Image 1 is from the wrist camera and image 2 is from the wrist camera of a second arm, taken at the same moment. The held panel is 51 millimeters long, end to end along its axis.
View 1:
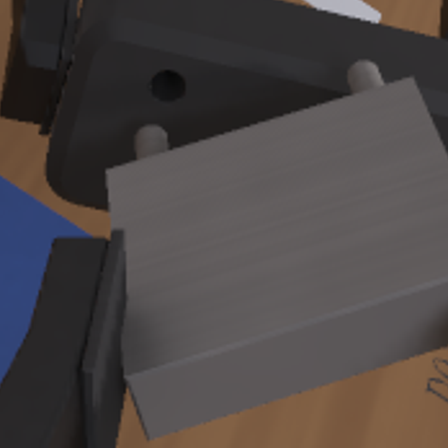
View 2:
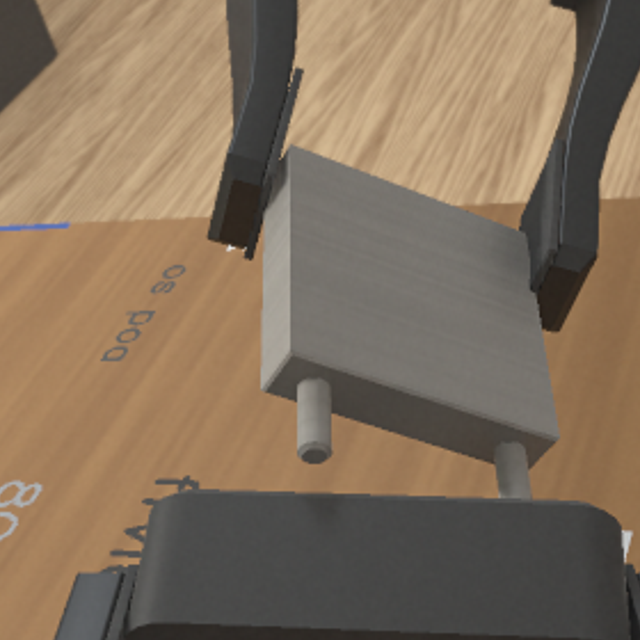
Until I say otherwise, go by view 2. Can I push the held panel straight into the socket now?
Not yet. Swing the held panel's rear end 5.6° to the right, pivoting on its tip. Roll it 30.4° clockwise, as seen from its rear end. Move the held panel 2.7 mm to the left and 2.2 mm away from the viewer. Then guide it straight in.

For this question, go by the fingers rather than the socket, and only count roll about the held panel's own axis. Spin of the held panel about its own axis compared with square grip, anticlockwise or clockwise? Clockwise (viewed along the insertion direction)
anticlockwise

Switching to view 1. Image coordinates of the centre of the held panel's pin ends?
(256, 104)

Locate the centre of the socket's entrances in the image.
(272, 111)

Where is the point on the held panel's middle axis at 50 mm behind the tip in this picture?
(320, 349)

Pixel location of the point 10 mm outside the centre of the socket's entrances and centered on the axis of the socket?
(275, 149)

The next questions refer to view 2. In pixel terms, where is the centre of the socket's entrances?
(395, 519)

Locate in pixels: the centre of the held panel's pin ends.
(419, 488)

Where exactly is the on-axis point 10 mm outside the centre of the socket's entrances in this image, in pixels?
(398, 453)

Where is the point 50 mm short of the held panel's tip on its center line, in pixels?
(397, 210)

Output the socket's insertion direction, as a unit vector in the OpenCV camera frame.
[-0.07, 0.68, -0.73]

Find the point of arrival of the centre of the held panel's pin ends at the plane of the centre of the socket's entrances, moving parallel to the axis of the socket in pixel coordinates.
(418, 510)

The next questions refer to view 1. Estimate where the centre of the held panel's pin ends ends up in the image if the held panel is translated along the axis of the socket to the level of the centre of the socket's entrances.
(255, 93)

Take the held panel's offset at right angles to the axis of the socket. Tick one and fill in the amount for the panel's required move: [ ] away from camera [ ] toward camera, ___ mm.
Away from camera, 2.9 mm

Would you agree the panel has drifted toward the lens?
Yes
